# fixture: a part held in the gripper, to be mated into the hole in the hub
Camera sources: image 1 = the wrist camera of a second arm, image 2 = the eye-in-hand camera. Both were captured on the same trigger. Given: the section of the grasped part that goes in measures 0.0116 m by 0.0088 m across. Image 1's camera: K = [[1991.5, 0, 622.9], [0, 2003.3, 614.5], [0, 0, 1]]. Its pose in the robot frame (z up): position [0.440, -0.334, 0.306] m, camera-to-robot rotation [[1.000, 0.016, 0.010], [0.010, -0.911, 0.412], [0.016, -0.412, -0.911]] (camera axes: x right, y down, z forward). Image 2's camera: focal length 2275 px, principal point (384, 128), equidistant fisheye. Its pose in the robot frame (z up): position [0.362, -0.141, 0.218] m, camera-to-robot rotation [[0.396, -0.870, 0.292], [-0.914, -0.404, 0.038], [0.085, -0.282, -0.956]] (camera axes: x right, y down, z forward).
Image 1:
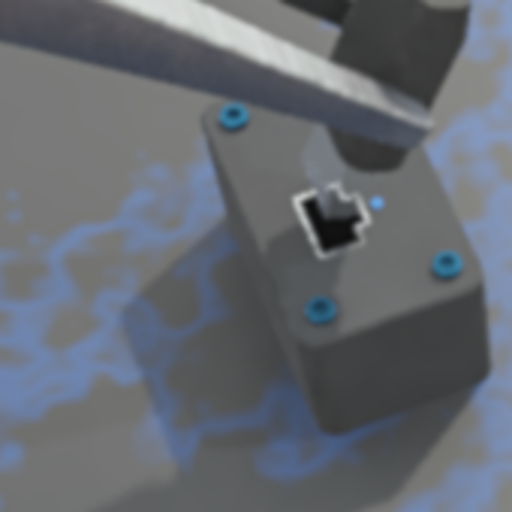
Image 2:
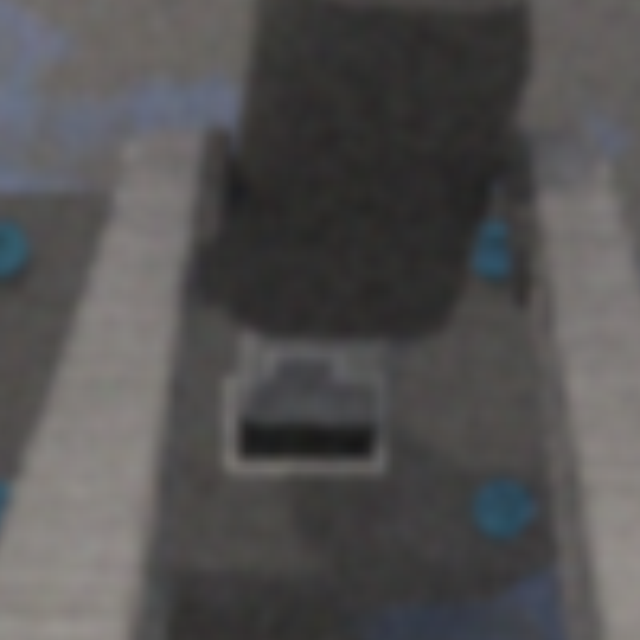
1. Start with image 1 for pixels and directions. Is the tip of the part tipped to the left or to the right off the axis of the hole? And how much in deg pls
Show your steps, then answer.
Tip at (330, 188)
30 mm back along its center line: (389, 63)
If it were straight, that would be at (307, 65)
The difference has a component of 81.2 px to the right
At about 6.69 px/mm, that's 81.2 / 6.69 = 12.1 mm
Its rear end leans asin(12.1 / 30) = 24° that way, so its tip points to the left
=> 24° left
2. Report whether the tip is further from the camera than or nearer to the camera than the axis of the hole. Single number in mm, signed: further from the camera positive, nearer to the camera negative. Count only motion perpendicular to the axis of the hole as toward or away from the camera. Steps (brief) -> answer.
Tip at (330, 188), hole at (329, 220)
Gap along the axis ≈ 8.4 mm
Pushed straight in, it lands at (336, 218)
Its miss has a component of 0.5 px further from the camera
Scale that way ≈ 4.99 px/mm
Offset = 0.5 / 4.99 = 0.1 mm
=> 0.1
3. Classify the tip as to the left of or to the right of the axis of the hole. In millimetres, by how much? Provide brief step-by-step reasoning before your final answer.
Tip at (330, 188), hole at (329, 220)
Gap along the axis ≈ 8.4 mm
Pushed straight in, it lands at (336, 218)
Its miss has a component of 7.8 px to the right
Scale that way ≈ 6.03 px/mm
Offset = 7.8 / 6.03 = 1.3 mm
=> 1.3 mm right
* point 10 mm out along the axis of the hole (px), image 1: (321, 184)
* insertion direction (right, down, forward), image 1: [-0.02, 0.41, 0.91]
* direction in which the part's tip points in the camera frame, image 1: [-0.41, 0.45, 0.79]
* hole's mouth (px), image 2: (305, 423)
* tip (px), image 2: (312, 390)
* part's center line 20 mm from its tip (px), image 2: (346, 241)
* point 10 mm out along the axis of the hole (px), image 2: (311, 403)
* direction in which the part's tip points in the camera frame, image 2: [-0.15, 0.64, 0.76]
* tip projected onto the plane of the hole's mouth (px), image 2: (306, 407)
